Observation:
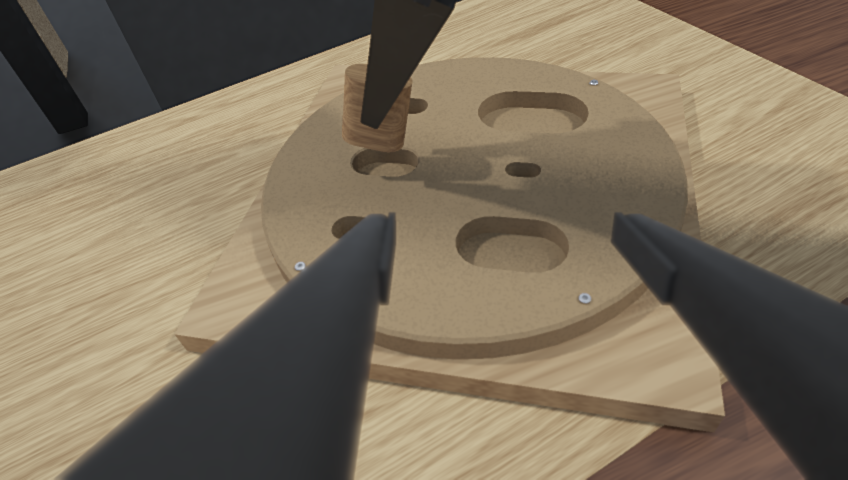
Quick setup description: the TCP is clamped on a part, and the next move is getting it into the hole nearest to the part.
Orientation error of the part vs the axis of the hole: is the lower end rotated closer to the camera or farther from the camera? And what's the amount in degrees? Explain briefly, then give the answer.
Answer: Lower end at (373, 138)
10 mm back along its center line: (374, 123)
If it were straight, that would be at (369, 124)
The difference has a component of 0.3 px farther from the camera
At about 1.07 px/mm, that's 0.3 / 1.07 = 0.3 mm
Its top leans asin(0.3 / 10) = 2° that way, so its lower end points closer to the camera
Final answer: 2° closer
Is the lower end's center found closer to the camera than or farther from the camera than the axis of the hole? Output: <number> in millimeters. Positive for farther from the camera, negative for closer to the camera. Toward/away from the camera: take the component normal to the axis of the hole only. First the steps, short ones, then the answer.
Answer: Lower end at (373, 138), hole at (384, 160)
Gap along the axis ≈ 20.5 mm
Pushed straight in, it lands at (378, 167)
Its miss has a component of 5.4 px closer to the camera
Scale that way ≈ 1.08 px/mm
Offset = 5.4 / 1.08 = 5.0 mm
Final answer: -5.0
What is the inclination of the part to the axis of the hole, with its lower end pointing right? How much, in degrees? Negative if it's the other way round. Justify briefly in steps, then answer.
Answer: Lower end at (373, 138)
10 mm back along its center line: (374, 123)
If it were straight, that would be at (369, 124)
The difference has a component of 4.5 px right
At about 1.84 px/mm, that's 4.5 / 1.84 = 2.4 mm
Its top leans asin(2.4 / 10) = 14° that way, so its lower end points left
Final answer: -14
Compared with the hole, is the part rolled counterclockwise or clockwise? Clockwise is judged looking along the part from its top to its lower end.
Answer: counterclockwise
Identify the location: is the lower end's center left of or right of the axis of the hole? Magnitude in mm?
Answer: 4.2 mm left
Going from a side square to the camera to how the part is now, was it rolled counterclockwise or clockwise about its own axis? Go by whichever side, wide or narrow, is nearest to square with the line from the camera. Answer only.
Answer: clockwise
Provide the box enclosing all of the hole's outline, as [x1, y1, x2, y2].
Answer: [352, 146, 417, 175]
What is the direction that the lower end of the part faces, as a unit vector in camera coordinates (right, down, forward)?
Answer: [-0.14, 0.72, 0.68]
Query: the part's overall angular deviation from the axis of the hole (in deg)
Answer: 14
